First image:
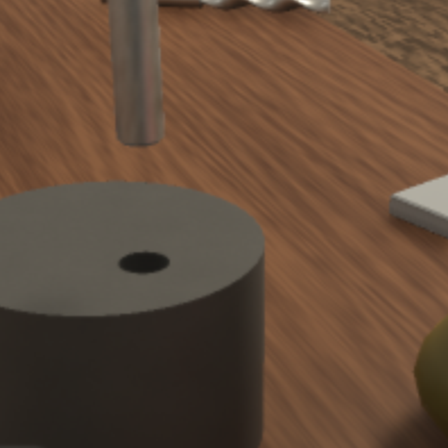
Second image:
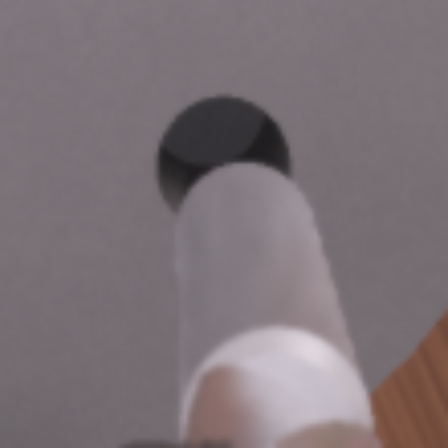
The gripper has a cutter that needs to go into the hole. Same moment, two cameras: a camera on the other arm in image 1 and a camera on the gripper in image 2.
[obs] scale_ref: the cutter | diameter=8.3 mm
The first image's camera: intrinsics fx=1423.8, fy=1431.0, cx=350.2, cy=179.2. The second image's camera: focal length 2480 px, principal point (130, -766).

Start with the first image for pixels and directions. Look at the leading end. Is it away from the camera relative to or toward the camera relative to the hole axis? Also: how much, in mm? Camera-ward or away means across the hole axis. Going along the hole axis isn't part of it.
Away, 0.8 mm

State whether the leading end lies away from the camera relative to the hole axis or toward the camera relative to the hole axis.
Away

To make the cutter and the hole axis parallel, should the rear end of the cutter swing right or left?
Right

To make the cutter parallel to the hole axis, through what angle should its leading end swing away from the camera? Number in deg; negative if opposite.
2

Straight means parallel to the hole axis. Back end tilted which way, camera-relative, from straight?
Away from the camera.
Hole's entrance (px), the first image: (144, 262)
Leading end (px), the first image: (140, 140)
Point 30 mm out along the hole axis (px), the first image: (139, 102)
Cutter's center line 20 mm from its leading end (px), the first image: (134, 27)
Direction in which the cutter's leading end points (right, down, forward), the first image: [0.01, 0.94, 0.34]
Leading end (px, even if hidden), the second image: (244, 233)
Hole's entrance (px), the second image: (223, 166)
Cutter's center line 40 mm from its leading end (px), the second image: (276, 425)
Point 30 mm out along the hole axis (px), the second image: (255, 279)
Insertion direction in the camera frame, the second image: [-0.02, 0.16, 0.99]
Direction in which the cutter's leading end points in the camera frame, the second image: [0.01, 0.19, 0.98]
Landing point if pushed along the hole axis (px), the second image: (222, 154)
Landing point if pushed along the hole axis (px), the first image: (144, 260)

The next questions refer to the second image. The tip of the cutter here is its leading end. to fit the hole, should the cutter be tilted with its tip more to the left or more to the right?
left

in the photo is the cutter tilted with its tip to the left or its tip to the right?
right
